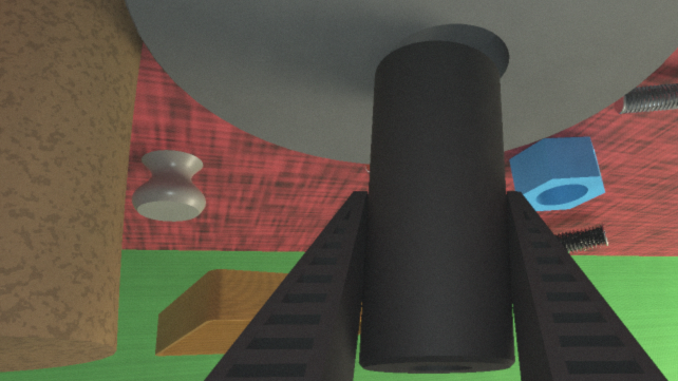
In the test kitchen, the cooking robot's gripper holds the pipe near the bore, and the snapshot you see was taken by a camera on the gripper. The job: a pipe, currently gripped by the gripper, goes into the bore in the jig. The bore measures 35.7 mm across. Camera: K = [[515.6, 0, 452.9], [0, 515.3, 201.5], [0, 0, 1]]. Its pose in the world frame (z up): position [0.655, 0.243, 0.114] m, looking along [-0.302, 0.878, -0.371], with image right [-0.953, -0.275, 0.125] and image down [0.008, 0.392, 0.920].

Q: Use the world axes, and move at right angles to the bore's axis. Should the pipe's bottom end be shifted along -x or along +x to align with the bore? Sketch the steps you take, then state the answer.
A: Move right ≈ 3.3 mm, along [-0.94, -0.34, 0.00]
Move farther from the camera ≈ -1.0 mm, along [-0.34, 0.94, 0.00]
x: 3.3 × -0.94 + -1.0 × -0.34 = -2.8 mm
Answer: -x
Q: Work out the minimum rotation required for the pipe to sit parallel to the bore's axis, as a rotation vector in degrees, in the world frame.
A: [2, -6, 0]
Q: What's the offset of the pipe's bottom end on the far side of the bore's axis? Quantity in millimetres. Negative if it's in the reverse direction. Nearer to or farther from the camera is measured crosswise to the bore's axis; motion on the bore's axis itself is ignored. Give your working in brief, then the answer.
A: Tip at (437,82), bore at (447,67)
Gap along the axis ≈ 3.6 mm
Pushed straight in, it lands at (436,71)
Its miss has a component of 2.1 px farther from the camera
Scale that way ≈ 2.14 px/mm
Offset = 2.1 / 2.14 = 1.0 mm
Answer: 1.0
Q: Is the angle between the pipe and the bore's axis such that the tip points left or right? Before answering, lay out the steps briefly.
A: Tip at (437,82)
50 mm back along its center line: (437,252)
If it were straight, that would be at (460,250)
The difference has a component of 23.1 px left
At about 4.06 px/mm, that's 23.1 / 4.06 = 5.7 mm
Its rear end leans asin(5.7 / 50) = 7° that way, so its tip points right
Answer: right
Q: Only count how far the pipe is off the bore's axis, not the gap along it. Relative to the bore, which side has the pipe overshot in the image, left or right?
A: Left
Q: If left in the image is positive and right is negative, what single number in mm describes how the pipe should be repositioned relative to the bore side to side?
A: -3.3 mm
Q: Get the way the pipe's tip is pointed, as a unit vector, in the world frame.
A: [-0.11, -0.03, -0.99]
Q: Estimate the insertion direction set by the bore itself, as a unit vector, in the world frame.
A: [0.00, 0.00, -1.00]
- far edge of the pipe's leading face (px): (442,115)
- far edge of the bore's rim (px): (451,102)
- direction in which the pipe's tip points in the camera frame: [-0.01, -0.93, 0.38]
